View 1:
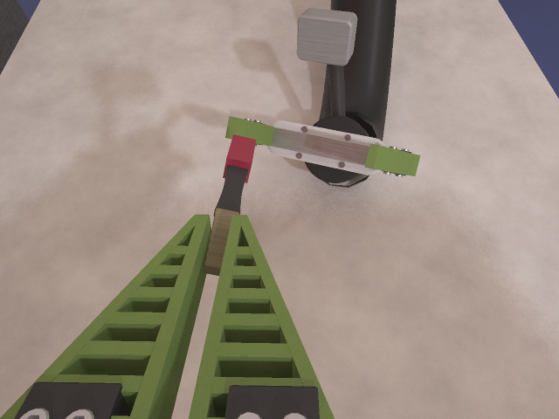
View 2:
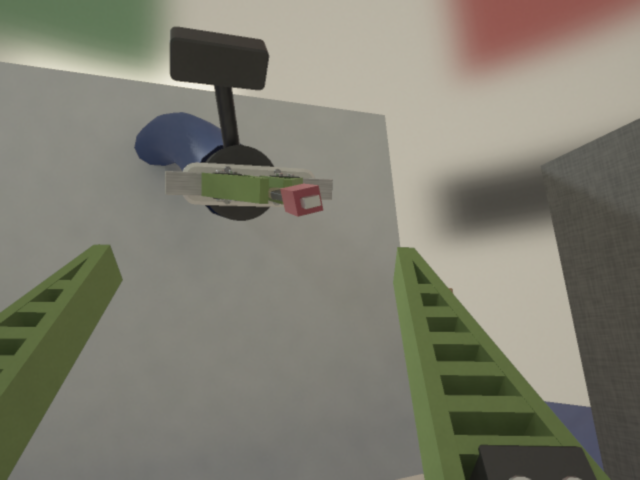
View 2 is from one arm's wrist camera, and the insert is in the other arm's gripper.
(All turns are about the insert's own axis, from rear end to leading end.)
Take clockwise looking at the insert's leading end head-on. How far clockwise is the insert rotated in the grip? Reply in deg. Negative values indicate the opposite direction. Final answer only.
-14.5

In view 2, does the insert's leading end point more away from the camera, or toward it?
toward
